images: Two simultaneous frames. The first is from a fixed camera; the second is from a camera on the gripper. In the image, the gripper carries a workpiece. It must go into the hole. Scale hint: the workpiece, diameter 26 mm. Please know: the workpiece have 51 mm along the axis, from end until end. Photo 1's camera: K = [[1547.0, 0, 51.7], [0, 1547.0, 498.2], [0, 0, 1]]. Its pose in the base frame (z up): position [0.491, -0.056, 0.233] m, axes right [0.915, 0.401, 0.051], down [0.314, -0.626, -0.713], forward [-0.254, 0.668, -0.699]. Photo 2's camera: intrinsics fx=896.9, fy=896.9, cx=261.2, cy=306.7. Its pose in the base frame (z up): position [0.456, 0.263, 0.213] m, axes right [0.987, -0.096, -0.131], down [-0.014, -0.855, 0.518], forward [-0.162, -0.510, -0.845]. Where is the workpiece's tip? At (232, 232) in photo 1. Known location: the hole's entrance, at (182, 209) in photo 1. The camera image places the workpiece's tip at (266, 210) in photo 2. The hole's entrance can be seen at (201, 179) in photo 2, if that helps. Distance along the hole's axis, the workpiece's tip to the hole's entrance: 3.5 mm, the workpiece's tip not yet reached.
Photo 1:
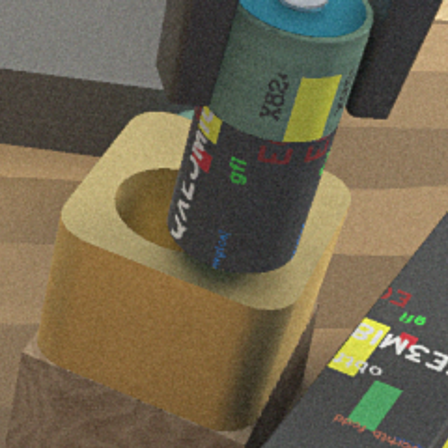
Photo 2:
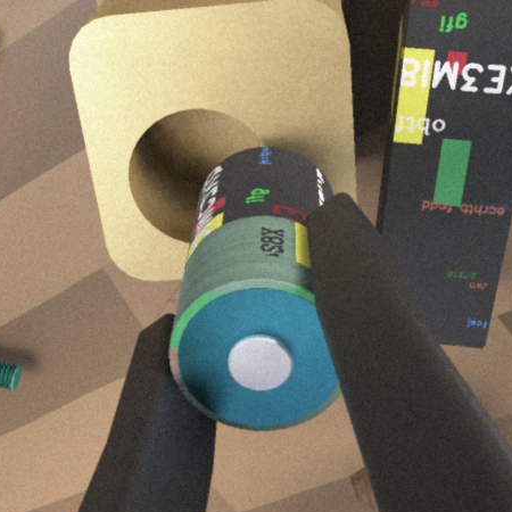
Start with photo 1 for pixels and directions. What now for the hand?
Move the workpiece 10.7 mm left and 8.1 mm away from the camera. Then guide it straight in.
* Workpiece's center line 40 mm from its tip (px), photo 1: (285, 51)
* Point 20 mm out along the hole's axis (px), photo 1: (204, 124)
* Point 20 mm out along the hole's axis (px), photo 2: (191, 225)
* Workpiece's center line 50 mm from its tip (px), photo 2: (260, 360)
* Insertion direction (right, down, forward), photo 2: [0.02, -0.51, 0.86]
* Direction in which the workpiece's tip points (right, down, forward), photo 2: [0.02, -0.51, 0.86]
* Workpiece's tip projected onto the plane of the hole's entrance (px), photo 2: (267, 203)
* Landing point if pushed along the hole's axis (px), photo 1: (227, 246)
